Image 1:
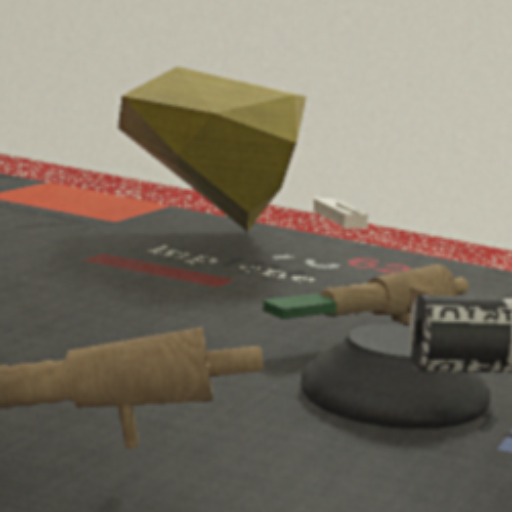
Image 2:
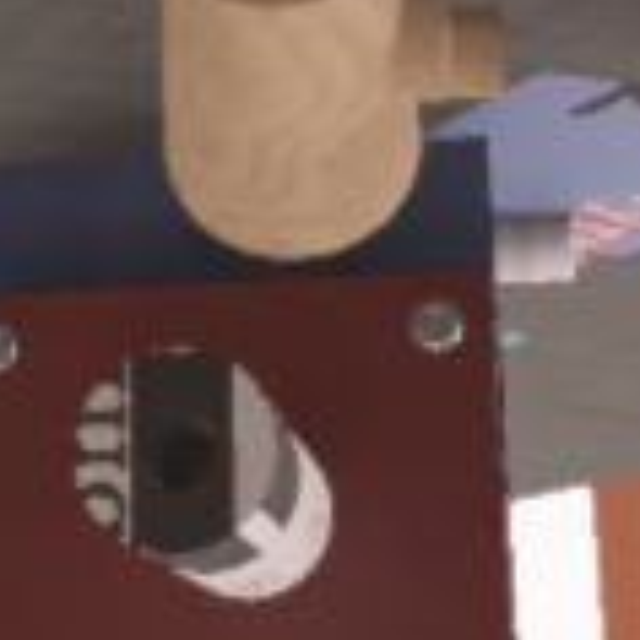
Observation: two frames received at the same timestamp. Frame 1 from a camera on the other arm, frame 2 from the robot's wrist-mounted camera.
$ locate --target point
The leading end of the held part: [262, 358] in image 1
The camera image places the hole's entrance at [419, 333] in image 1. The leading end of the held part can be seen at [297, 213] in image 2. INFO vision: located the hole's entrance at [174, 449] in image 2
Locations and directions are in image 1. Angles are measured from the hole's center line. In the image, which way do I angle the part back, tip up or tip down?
Tip down
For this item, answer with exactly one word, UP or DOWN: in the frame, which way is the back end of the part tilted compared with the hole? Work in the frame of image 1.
DOWN
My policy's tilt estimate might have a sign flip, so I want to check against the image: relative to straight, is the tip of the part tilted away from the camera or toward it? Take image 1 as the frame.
The tip is tilted toward the camera.
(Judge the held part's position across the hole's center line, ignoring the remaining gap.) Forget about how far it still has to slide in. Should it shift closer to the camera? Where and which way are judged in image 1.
Yes
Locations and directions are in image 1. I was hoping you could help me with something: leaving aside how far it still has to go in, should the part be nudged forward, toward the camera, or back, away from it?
forward
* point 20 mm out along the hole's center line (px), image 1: [319, 329]
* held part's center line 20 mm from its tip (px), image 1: [159, 369]
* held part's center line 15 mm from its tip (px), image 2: [290, 106]
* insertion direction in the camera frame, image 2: [0.11, 0.35, 0.93]
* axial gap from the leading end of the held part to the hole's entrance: 29 mm
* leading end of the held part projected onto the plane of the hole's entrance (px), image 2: [338, 304]
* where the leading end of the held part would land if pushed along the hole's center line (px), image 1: [399, 361]
